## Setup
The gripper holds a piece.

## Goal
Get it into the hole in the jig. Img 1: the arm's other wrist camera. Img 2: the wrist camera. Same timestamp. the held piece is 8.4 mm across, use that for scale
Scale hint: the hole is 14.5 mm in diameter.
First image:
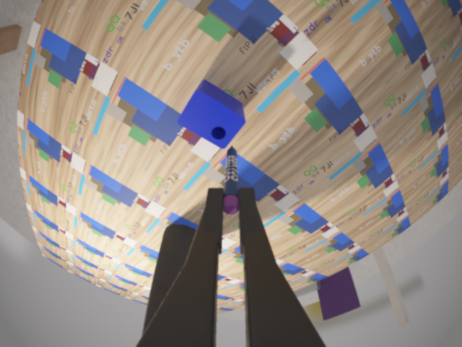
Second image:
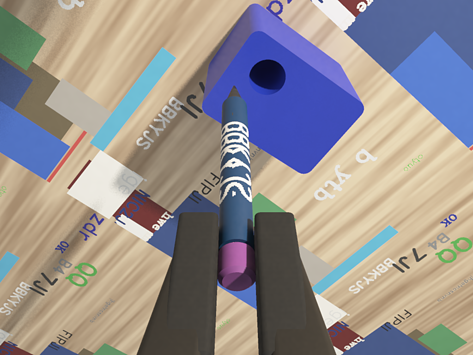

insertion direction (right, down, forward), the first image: [0.00, -0.62, 0.79]
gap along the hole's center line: 18.8 mm
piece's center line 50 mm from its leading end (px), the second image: x=235, y=173
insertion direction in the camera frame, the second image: [0.00, -0.51, 0.86]
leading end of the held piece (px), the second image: x=234, y=86
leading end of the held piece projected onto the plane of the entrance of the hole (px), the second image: x=234, y=69
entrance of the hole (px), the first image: x=218, y=133
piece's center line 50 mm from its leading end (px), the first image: x=231, y=173
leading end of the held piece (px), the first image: x=231, y=145
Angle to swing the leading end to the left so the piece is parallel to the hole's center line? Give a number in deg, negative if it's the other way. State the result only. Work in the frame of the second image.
0
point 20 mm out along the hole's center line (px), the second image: x=270, y=96
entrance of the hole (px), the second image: x=267, y=77
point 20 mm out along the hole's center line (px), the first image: x=217, y=143
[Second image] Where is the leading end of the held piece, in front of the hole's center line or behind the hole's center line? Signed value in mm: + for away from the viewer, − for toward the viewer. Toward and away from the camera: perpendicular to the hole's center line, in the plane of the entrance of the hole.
-4.3
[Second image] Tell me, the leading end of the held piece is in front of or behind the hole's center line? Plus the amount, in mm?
in front, 4.3 mm
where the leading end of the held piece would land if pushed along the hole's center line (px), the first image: x=231, y=136
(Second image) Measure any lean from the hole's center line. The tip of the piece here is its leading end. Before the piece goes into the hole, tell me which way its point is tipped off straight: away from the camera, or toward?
Toward
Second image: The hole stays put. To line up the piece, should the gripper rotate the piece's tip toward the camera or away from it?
Rotate the tip 8° away from the camera.
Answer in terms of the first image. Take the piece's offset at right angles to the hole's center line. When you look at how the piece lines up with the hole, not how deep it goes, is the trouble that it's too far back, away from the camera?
Yes
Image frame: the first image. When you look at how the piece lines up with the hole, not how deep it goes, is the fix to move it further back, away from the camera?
No
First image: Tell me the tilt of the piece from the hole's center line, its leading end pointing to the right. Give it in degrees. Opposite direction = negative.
+1
